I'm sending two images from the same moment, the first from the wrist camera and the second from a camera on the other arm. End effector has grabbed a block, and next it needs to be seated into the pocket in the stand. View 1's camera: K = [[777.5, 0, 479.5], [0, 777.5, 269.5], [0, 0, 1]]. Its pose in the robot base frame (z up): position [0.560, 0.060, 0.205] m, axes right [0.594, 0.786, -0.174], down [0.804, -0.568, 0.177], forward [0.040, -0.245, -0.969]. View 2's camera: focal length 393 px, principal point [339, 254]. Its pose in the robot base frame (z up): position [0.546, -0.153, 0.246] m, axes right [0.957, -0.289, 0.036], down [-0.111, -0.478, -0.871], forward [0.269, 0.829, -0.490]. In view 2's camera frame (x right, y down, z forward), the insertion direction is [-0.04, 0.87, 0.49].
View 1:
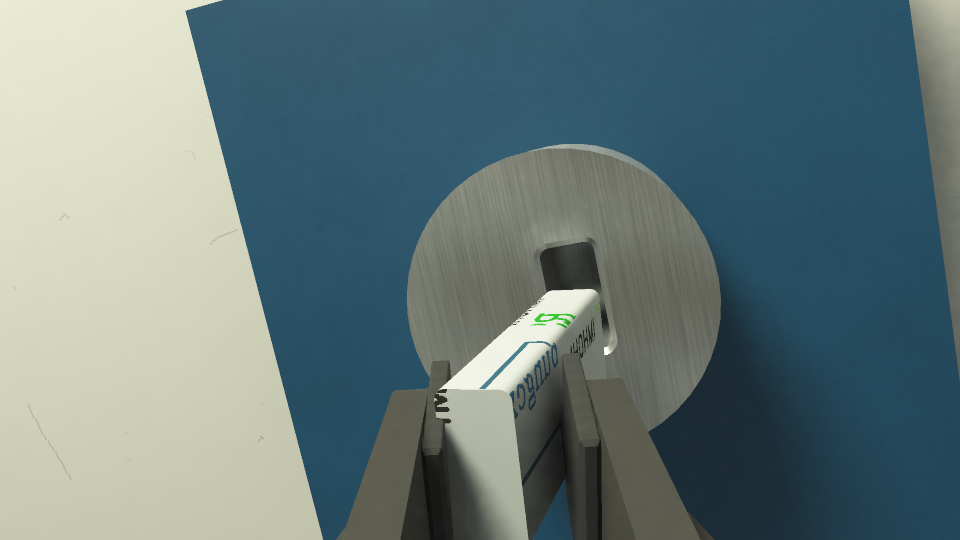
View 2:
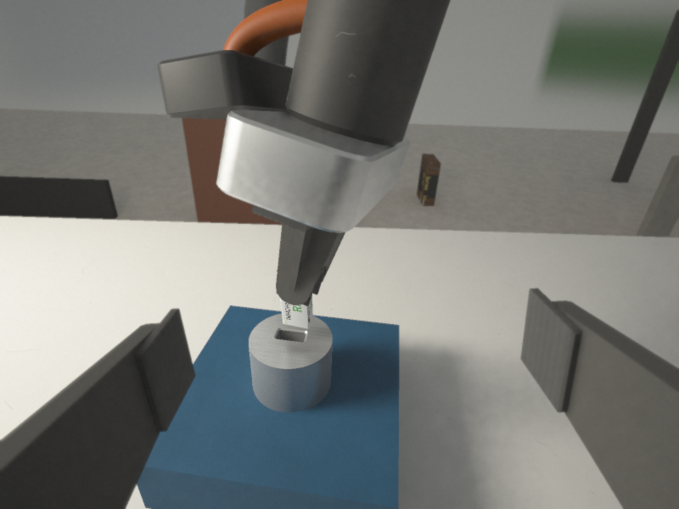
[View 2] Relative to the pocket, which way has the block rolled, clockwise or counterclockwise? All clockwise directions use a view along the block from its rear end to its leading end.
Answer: Clockwise
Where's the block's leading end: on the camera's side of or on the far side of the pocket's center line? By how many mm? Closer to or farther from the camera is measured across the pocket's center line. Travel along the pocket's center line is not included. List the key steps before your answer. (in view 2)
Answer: View 2: leading end at [298, 321], pocket at [291, 334]
View 1: leading end at [576, 346], pocket at [575, 299]
Let g be the gap along the axis, d the offset away from view 2's camera, and s the offset to the right in view 2
s ≈ 4.6 mm
In view 2 it looks 7.9 mm out along the axis: 0.76 g + 0.65 d - 0.01 s = 7.9
In view 1 it looks 6.8 mm out along the axis: 0.22 g - 0.62 d + 0.75 s = 6.8
Solving: g = 11.6 mm, d = -1.3 mm
Final answer: Camera's side, 1.3 mm
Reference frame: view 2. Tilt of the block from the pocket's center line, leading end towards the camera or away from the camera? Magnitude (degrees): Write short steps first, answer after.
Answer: Leading end at [298, 321]
10 mm back along its center line: [297, 310]
If it were straight, that would be at [297, 308]
The difference has a component of 1.7 px towards the camera
At about 1.01 px/mm, that's 1.7 / 1.01 = 1.7 mm
Its rear end leans asin(1.7 / 10) = 10° that way, so its leading end points away from the camera
Final answer: Away, 10°
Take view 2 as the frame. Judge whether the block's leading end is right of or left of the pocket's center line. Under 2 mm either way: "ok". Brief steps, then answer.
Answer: Leading end at [298, 321], pocket at [291, 334]
Gap along the axis ≈ 11.6 mm
Pushed straight in, it lands at [298, 335]
Its miss has a component of 7.2 px right
Scale that way ≈ 1.59 px/mm
Offset = 7.2 / 1.59 = 4.5 mm
Final answer: Right
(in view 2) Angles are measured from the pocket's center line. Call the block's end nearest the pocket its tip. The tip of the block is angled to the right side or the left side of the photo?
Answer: It is angled to the right side.
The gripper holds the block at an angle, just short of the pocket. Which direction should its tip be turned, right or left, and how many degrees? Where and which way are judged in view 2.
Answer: Left, 2 degrees
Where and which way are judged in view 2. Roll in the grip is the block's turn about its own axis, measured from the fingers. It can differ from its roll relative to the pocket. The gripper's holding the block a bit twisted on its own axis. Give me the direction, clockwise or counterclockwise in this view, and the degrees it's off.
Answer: Counterclockwise, 3°
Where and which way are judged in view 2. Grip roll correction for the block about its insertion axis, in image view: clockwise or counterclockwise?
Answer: clockwise
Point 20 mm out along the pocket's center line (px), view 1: [567, 330]
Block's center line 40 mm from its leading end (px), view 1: [490, 459]
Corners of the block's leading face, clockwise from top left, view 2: [286, 313], [313, 319], [309, 329], [282, 323]
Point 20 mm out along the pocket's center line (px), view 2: [290, 309]
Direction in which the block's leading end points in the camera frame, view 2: [-0.01, 0.77, 0.63]
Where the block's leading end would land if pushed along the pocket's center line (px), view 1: [580, 327]
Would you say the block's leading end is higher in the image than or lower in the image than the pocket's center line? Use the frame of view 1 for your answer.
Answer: Lower
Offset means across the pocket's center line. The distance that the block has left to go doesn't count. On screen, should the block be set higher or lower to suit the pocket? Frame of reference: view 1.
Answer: higher
